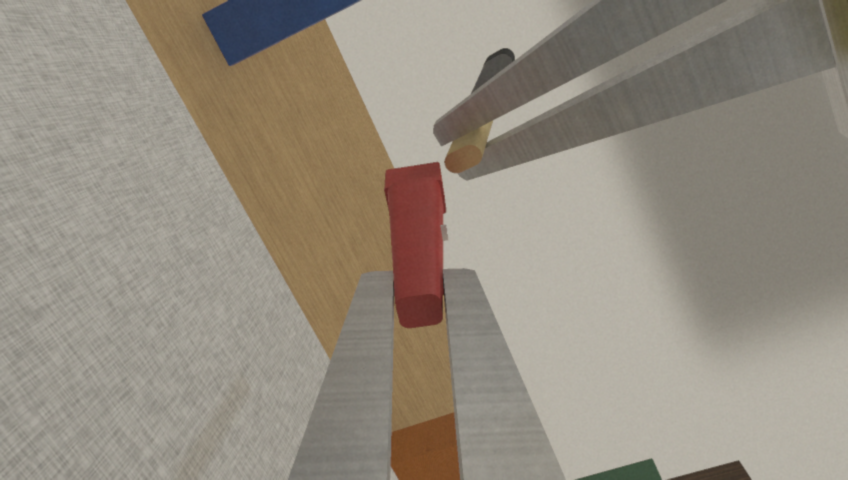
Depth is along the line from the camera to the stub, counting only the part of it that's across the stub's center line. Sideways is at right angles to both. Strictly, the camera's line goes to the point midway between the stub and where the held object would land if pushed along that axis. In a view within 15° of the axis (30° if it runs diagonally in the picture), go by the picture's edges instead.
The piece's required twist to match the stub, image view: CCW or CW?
CCW
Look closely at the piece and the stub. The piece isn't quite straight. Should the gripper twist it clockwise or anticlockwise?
anticlockwise
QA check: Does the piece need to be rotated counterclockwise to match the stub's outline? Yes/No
Yes
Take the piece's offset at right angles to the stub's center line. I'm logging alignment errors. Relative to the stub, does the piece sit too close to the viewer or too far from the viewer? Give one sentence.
It sits too far from the viewer.
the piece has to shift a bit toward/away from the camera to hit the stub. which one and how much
toward, 12 mm
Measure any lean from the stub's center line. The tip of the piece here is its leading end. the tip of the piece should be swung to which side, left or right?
right
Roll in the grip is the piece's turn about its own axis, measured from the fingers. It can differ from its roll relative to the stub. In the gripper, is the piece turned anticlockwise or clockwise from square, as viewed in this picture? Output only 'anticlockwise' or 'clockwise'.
anticlockwise
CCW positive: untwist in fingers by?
-8°
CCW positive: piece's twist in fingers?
+8°
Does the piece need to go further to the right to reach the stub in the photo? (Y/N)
Y
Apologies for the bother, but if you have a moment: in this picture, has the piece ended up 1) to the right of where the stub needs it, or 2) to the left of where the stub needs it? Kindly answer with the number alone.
2
